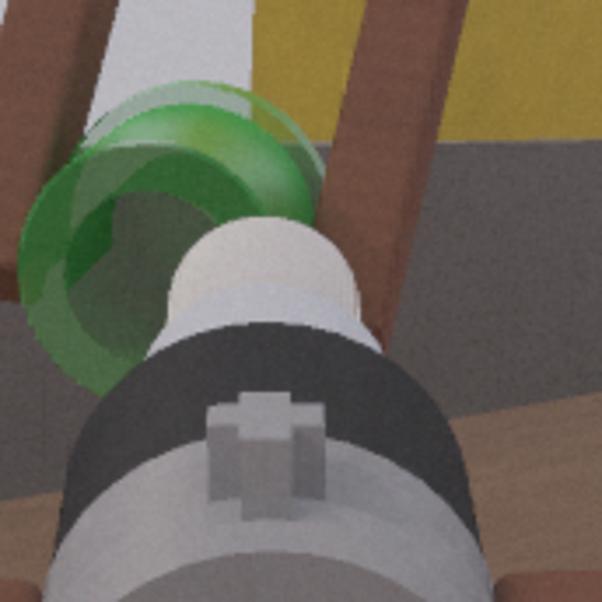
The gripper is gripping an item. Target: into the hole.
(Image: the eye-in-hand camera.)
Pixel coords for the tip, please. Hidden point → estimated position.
(263, 305)
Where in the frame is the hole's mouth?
(149, 279)
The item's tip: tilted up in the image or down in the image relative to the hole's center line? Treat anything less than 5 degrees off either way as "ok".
up
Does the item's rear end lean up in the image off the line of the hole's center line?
no
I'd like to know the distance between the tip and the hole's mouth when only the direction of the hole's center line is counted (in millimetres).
19.1
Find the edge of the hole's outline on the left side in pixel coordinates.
(63, 276)
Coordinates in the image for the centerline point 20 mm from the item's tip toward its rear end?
(265, 411)
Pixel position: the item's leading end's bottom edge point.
(264, 389)
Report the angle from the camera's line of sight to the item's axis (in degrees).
20
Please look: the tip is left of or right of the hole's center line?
right
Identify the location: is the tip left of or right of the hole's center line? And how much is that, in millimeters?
12.3 mm right
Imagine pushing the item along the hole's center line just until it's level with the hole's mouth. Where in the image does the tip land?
(297, 251)
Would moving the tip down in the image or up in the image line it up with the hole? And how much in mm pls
2.6 mm down
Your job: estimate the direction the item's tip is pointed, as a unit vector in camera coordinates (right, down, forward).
[-0.02, -0.49, 0.87]
